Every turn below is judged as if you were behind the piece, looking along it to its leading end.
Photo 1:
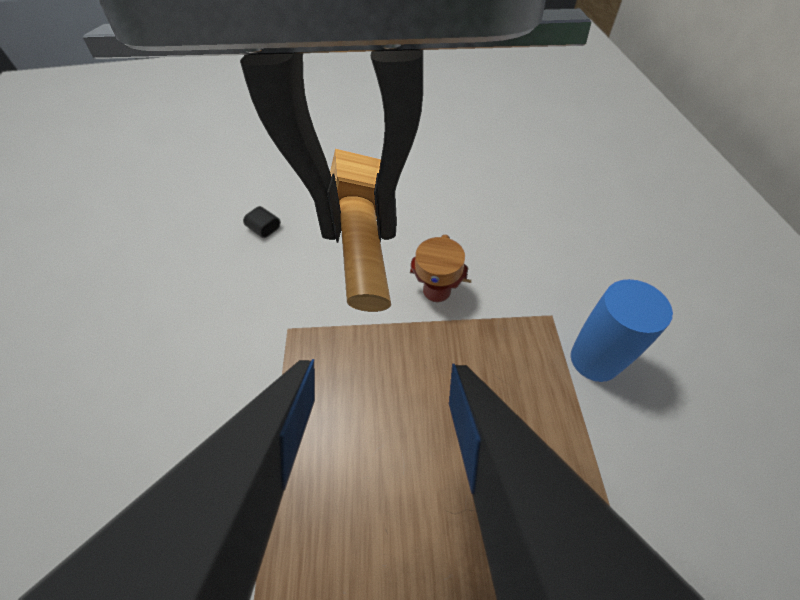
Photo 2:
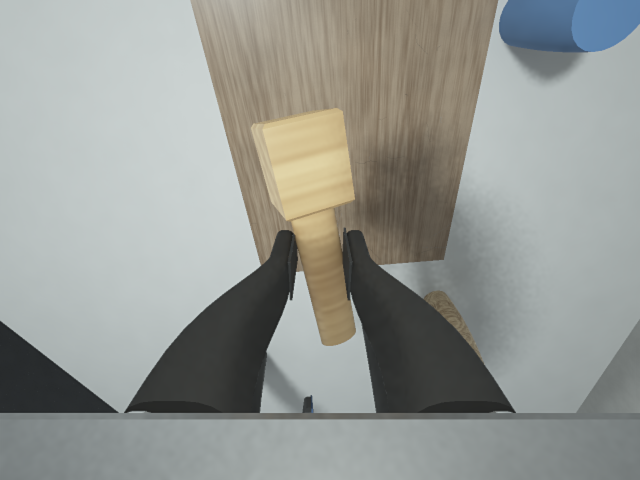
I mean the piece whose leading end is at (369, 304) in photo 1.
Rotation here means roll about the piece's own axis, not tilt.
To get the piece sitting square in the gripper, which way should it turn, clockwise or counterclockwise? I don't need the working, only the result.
Clockwise
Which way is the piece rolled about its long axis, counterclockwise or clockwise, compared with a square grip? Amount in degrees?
Counterclockwise, 21°
